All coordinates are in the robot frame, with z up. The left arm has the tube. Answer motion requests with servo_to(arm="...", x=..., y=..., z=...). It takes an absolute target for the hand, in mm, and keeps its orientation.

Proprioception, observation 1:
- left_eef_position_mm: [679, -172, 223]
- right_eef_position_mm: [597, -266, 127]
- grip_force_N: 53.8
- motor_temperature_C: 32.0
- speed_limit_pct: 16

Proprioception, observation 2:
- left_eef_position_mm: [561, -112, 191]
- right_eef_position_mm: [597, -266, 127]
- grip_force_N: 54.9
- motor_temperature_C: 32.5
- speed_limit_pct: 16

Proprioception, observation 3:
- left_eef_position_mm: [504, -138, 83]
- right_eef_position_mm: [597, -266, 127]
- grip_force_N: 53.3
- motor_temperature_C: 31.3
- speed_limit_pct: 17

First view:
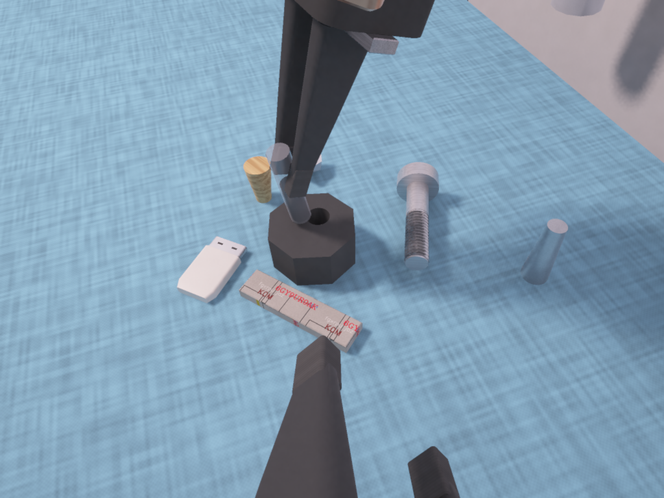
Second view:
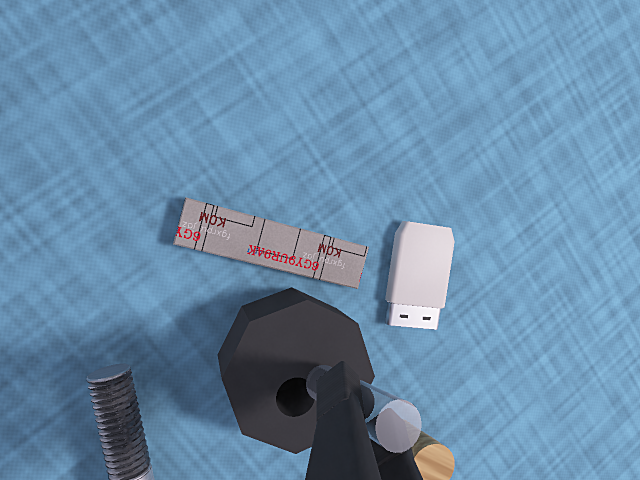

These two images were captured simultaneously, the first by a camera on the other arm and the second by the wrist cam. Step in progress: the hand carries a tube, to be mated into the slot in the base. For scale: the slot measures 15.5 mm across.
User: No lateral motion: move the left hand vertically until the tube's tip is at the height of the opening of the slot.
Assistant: servo_to(arm="left", x=504, y=-138, z=79)
